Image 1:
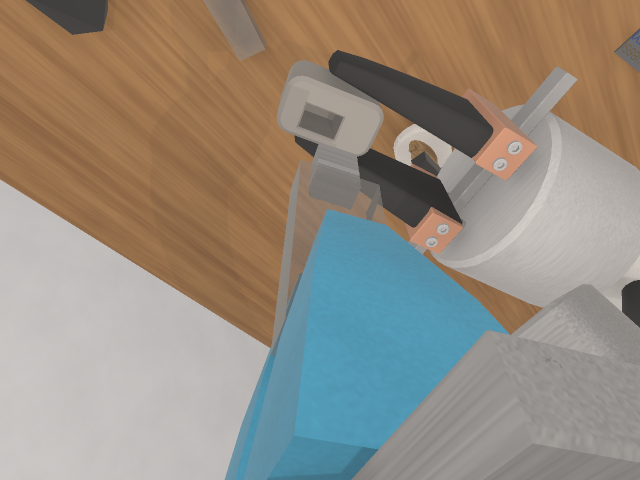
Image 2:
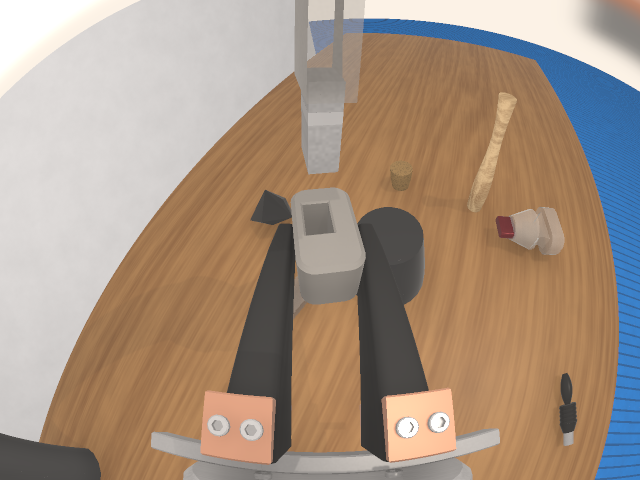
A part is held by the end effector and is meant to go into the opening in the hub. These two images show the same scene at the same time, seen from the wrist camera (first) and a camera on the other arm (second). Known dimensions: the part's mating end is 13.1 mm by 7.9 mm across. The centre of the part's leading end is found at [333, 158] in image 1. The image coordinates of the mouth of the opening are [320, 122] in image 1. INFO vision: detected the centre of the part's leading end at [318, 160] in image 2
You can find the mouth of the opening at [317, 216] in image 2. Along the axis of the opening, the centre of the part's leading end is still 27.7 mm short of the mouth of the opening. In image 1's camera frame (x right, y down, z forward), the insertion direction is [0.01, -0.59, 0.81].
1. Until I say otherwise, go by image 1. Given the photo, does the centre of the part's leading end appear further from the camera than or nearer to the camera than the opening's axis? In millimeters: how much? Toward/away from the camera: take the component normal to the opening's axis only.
2 mm further

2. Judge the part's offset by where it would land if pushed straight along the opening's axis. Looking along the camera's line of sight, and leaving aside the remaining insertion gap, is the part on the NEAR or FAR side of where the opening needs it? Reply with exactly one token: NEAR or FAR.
FAR

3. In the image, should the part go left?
Yes

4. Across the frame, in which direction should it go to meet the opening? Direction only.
left

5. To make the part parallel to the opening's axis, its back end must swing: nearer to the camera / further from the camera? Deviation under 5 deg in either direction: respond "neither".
neither

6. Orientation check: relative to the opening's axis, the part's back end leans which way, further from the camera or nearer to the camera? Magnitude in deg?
2.7 deg nearer

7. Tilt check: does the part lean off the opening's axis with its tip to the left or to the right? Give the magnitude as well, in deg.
0.8 deg right

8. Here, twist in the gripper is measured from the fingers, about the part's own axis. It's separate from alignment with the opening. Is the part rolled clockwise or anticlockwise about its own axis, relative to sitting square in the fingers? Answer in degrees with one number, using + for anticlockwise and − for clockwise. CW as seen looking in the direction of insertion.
0.1
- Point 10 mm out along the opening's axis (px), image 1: [320, 132]
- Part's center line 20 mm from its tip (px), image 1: [334, 185]
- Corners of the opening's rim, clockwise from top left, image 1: [307, 103], [343, 118], [333, 140], [298, 127]
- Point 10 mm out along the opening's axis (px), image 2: [317, 196]
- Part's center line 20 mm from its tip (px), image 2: [321, 90]
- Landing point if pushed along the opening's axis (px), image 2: [319, 226]
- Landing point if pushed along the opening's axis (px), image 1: [332, 126]
